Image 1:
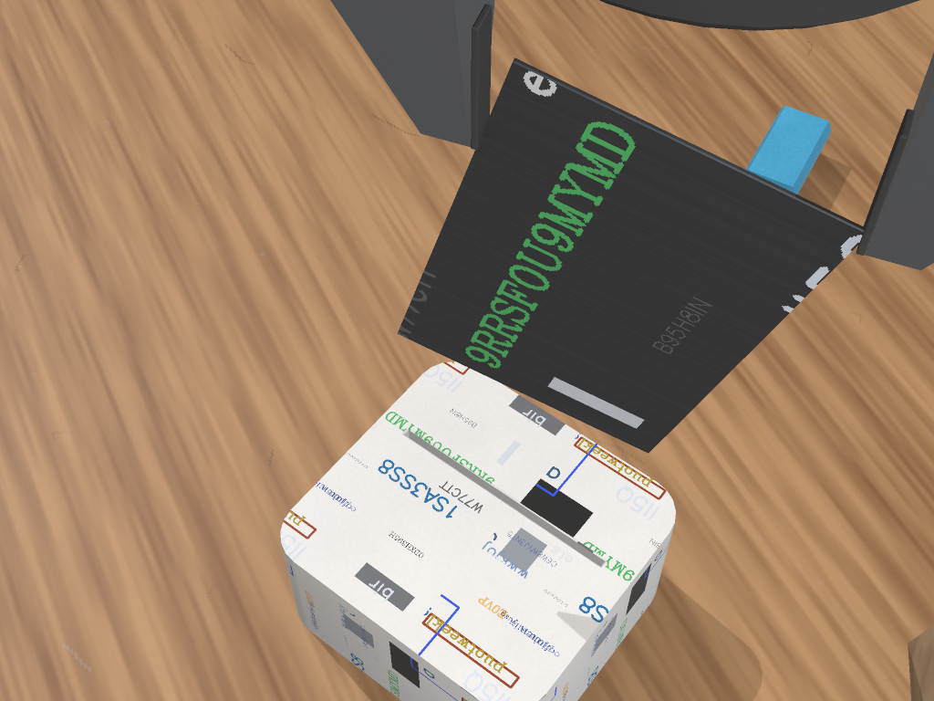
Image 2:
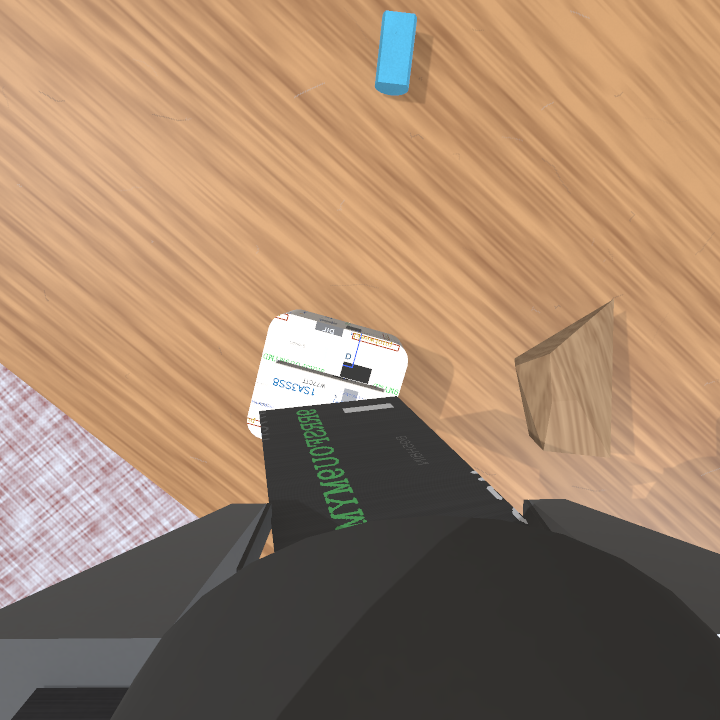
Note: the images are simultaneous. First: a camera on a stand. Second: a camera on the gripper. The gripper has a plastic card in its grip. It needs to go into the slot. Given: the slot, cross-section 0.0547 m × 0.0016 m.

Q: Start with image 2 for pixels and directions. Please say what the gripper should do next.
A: Tilt the plastic card's rear end 16° left and 5° toward the top of the picture, pivoting on its tip. Turn it 17° clockwise, as seen from its rear end. Shift the plastic card 4.1 mm left and 1.4 mm toward the top of the picture. Then push it straight in.

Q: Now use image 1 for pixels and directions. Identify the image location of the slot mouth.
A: (501, 495)

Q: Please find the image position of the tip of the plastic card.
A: (523, 392)

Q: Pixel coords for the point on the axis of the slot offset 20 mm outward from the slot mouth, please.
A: (503, 447)

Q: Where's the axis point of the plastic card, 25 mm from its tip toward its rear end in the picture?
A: (561, 337)

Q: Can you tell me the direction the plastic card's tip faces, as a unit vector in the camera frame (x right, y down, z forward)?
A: [-0.23, 0.42, 0.88]

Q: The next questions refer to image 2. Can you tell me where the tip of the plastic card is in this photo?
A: (330, 404)

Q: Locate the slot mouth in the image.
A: (330, 376)

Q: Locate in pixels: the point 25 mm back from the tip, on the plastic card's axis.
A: (345, 429)

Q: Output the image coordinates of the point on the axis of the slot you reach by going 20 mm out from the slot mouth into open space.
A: (326, 385)

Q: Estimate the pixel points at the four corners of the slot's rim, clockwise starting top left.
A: (277, 359), (383, 388), (382, 391), (277, 363)

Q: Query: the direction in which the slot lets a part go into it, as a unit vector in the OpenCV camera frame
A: [0.02, -0.17, 0.98]

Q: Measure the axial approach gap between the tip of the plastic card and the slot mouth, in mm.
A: 44.9

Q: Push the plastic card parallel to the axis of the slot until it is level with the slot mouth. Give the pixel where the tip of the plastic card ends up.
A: (338, 378)

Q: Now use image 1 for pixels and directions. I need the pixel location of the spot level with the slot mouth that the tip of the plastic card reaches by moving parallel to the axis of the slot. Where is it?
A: (516, 506)
